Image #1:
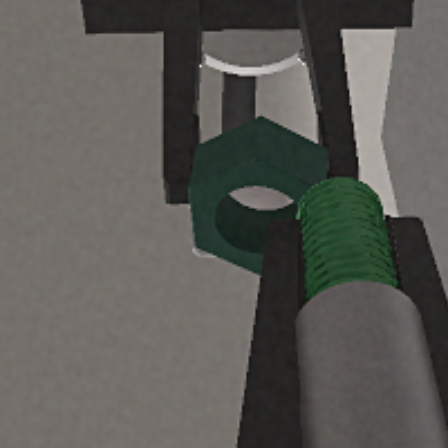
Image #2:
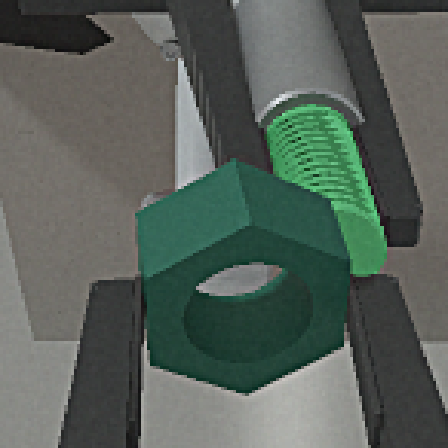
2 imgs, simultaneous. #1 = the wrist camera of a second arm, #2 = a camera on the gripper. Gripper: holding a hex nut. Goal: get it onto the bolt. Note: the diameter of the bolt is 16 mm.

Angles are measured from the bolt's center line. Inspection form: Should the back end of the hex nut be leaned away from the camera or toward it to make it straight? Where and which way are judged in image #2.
The back end should be leaned 8.7° toward the camera.
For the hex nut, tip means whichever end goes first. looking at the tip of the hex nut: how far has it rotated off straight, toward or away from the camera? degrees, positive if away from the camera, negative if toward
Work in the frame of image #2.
-8.7°
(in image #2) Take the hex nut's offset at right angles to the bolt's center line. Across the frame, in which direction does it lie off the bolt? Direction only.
left
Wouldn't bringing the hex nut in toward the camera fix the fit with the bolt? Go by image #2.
No
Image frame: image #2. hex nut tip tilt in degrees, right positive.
-3.9
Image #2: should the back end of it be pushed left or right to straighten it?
left
